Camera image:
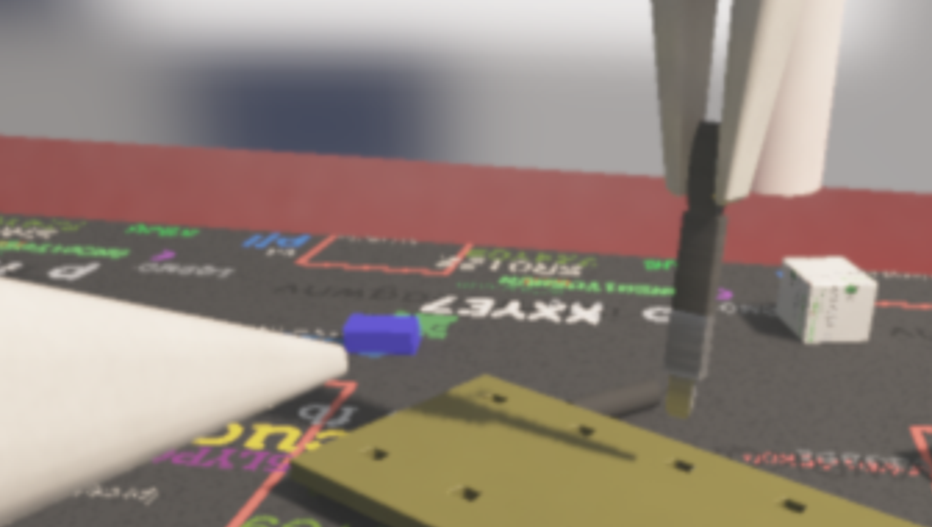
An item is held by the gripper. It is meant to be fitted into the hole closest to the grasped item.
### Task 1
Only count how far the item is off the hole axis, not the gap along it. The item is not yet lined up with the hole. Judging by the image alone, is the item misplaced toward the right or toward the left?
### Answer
Toward the left
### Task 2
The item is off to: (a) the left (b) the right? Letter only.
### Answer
a
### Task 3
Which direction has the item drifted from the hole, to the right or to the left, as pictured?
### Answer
It has drifted to the left.
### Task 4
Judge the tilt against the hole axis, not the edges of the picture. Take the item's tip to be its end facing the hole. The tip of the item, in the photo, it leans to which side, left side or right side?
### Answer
left
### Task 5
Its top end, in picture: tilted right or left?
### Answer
right
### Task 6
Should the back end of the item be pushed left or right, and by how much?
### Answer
Left, 3°
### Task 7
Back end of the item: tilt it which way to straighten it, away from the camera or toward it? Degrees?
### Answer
Toward the camera, 6°
